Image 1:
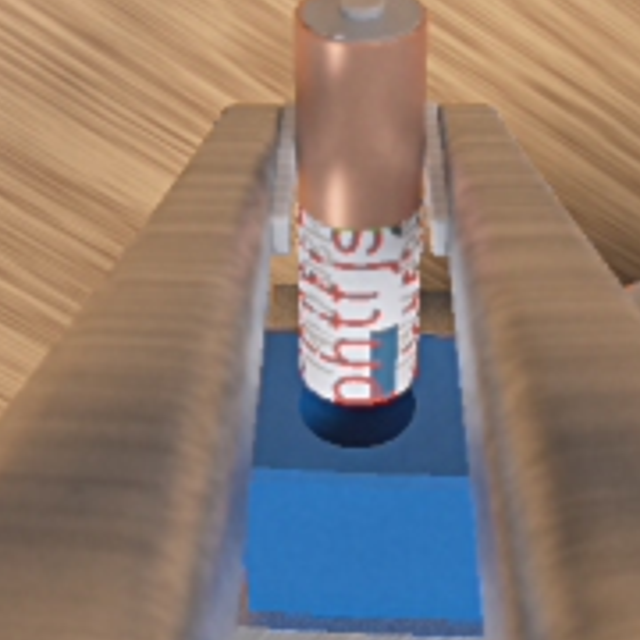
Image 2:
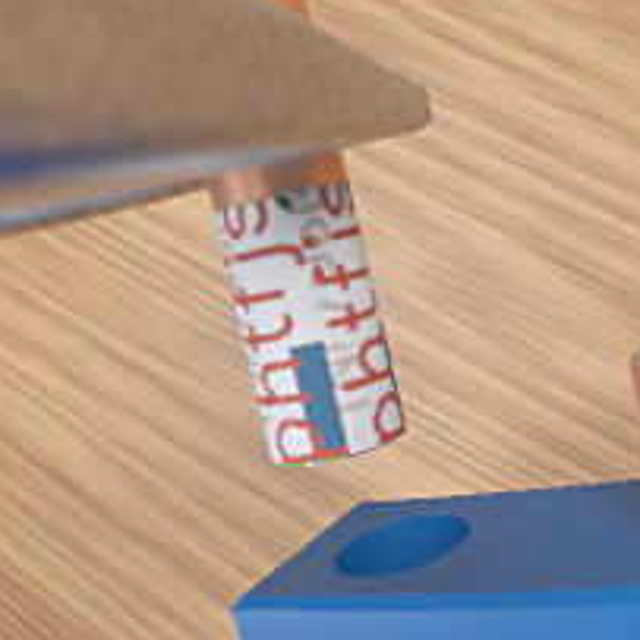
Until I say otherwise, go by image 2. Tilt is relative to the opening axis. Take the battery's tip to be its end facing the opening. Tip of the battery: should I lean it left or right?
Right.
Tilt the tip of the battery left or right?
Right
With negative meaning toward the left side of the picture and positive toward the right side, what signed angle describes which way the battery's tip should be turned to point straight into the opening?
+3.5°
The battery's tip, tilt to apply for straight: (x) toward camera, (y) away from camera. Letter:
y
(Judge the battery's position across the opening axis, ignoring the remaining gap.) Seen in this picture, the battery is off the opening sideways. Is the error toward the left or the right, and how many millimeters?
Toward the left, 3.3 mm
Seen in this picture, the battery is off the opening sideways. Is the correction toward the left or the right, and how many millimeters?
Toward the right, 3.3 mm
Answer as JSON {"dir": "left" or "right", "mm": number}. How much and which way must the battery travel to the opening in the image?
{"dir": "right", "mm": 3.3}
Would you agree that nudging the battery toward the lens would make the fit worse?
Yes
